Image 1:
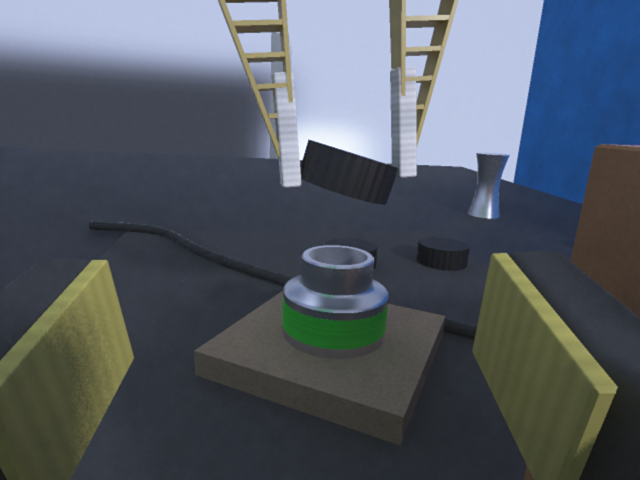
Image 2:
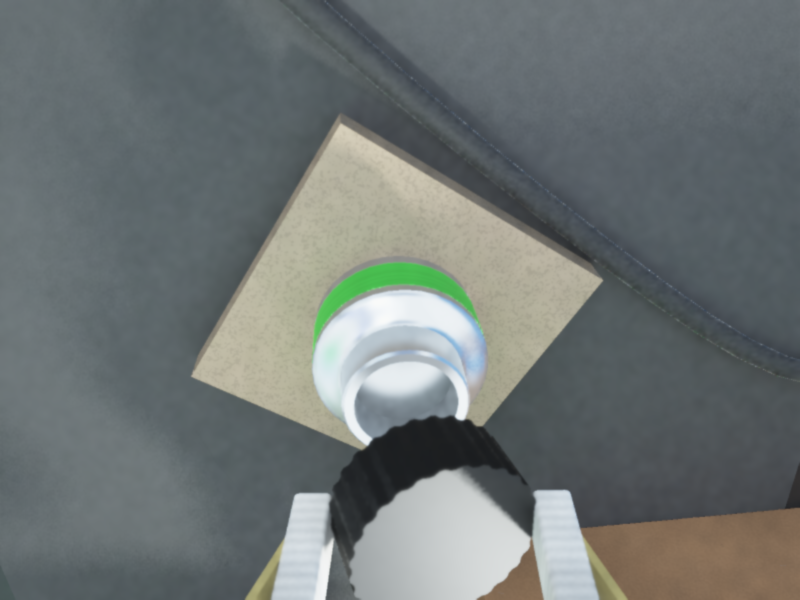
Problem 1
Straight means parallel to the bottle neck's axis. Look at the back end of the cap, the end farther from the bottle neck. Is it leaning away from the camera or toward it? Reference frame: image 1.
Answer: Away
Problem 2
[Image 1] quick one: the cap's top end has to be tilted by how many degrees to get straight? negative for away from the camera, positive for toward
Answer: +3°
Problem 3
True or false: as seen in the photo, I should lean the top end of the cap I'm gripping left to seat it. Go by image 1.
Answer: True
